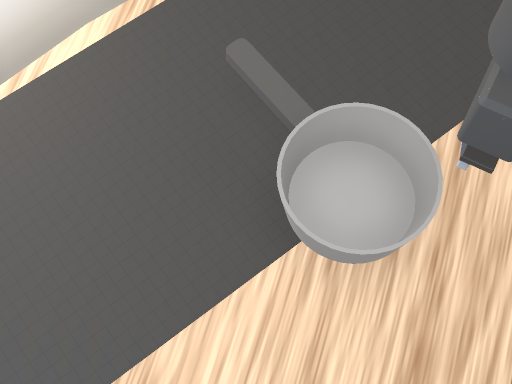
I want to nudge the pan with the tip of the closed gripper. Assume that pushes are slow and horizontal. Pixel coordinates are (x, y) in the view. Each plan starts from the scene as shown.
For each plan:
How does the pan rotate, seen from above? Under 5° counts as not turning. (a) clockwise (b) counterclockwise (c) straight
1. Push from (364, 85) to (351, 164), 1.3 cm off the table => c
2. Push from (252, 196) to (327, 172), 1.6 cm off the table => a
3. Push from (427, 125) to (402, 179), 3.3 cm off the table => a
